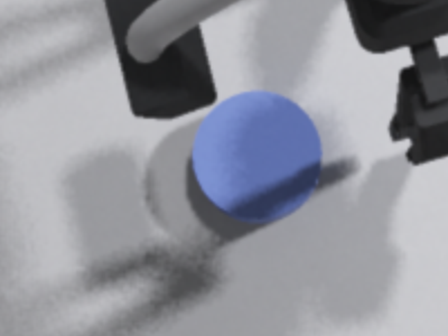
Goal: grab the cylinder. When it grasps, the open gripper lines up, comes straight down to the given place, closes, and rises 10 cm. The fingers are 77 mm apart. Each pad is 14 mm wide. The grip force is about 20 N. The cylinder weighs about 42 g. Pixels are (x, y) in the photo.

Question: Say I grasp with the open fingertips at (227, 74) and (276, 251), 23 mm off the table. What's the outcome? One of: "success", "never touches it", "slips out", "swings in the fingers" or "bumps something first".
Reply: never touches it
